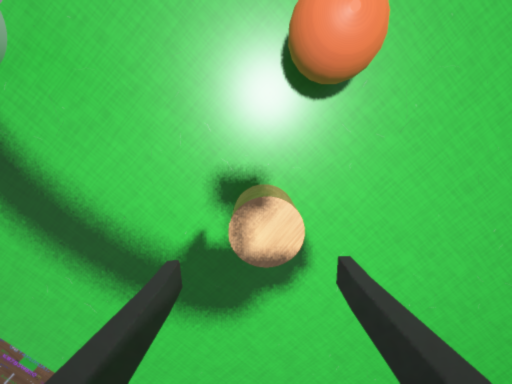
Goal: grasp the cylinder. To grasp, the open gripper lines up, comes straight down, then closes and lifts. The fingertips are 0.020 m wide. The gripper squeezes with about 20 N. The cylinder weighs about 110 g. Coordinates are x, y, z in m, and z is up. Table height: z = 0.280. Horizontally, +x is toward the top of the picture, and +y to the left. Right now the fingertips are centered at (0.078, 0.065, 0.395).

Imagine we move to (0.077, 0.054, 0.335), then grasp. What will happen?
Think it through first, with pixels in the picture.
Open fingertips: (214, 236) and (324, 233)
Their height above the table: 0.055 m
Way in: clear.
Between the pads: nothing. They close 0.003 m short of it.
Answer: The fingers miss it, and close on air.
